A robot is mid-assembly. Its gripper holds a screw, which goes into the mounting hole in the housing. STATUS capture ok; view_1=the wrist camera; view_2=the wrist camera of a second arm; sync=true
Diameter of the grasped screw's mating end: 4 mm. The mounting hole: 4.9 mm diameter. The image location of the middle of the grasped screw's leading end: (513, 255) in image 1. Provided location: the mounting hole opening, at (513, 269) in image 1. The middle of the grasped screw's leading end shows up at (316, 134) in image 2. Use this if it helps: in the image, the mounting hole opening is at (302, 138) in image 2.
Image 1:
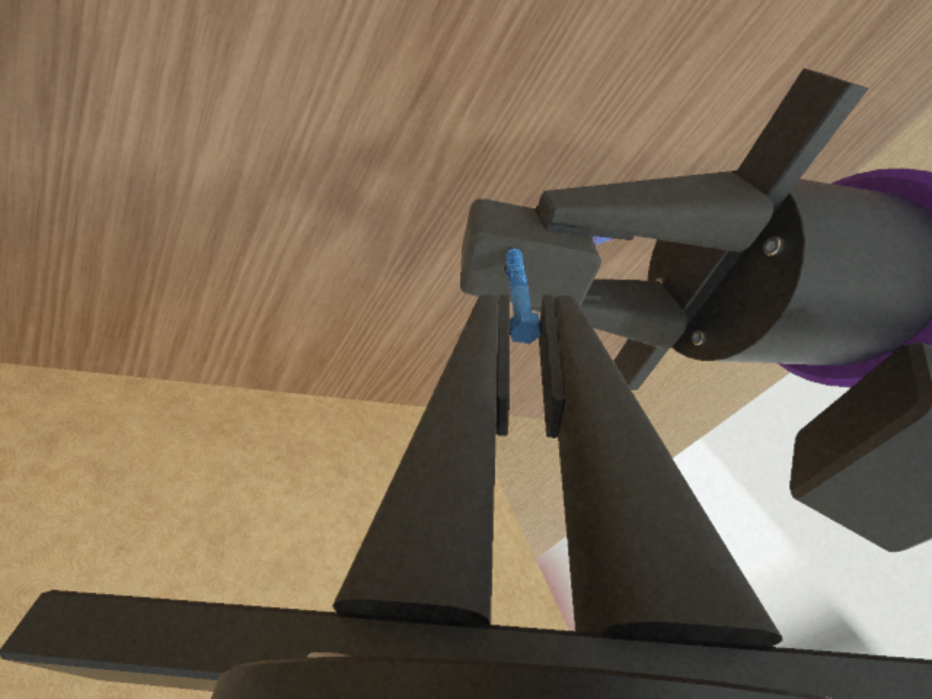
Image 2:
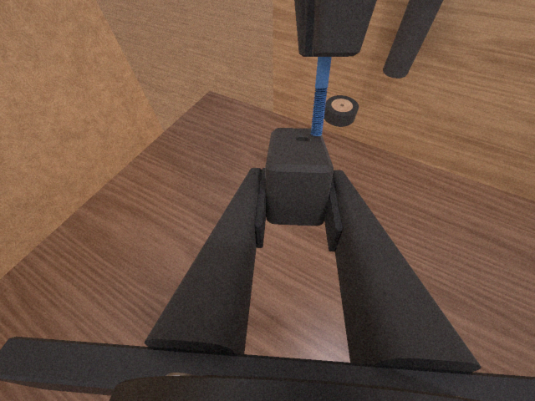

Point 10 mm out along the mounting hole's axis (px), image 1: (516, 292)
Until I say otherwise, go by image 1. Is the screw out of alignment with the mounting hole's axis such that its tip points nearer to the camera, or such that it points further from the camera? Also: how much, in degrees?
1.2° nearer
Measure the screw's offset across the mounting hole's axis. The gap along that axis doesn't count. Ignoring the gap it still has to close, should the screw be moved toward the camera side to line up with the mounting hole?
No
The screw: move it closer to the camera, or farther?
Farther
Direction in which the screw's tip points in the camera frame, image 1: [0.00, -0.71, 0.70]
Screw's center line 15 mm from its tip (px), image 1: (519, 292)
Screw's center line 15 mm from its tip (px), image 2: (321, 86)
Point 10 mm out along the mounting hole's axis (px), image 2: (305, 108)
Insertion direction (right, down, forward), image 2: [0.00, 0.82, 0.58]
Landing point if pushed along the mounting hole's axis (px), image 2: (315, 137)
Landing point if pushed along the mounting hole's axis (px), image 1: (513, 252)
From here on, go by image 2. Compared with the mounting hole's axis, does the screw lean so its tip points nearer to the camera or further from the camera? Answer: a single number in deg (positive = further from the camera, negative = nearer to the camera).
+1.5
